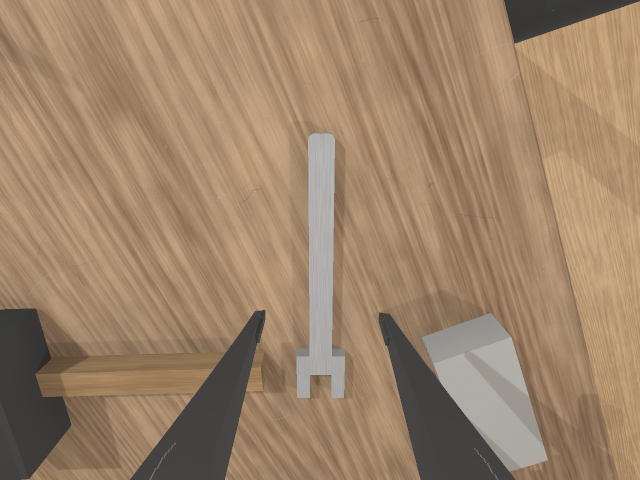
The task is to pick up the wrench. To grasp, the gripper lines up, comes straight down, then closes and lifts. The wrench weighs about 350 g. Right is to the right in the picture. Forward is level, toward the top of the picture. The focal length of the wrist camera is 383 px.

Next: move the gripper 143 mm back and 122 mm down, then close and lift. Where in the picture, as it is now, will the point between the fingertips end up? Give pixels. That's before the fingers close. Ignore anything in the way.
(320, 392)

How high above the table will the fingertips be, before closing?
8 mm

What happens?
It swings in the fingers, since they grip too far from its center of mass.
